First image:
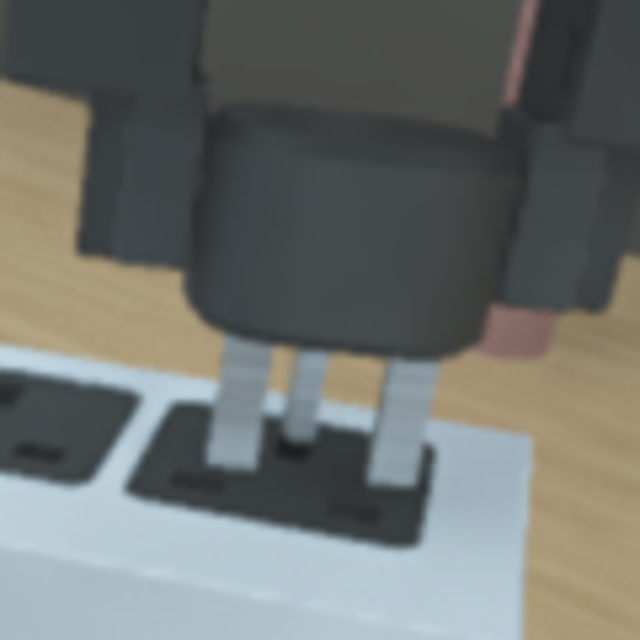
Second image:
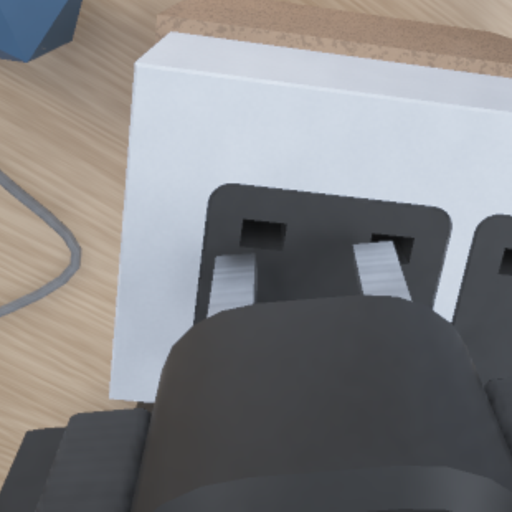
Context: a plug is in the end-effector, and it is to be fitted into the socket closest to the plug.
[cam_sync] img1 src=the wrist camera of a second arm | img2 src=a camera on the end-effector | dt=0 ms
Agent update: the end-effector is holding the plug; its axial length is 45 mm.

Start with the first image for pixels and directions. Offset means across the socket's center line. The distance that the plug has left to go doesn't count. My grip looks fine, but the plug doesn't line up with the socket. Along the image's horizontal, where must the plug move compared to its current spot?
To the left of it.
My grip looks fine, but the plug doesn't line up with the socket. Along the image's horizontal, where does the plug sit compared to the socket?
To the right of it.
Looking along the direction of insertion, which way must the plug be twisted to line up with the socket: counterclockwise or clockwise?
clockwise
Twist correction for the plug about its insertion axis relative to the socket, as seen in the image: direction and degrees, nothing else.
clockwise 13°
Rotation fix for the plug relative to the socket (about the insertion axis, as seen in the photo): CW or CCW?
CW
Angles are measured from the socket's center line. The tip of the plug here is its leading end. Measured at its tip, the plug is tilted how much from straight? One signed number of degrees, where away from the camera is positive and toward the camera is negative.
-8°
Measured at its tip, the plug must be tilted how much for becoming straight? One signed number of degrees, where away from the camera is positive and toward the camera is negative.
+8°
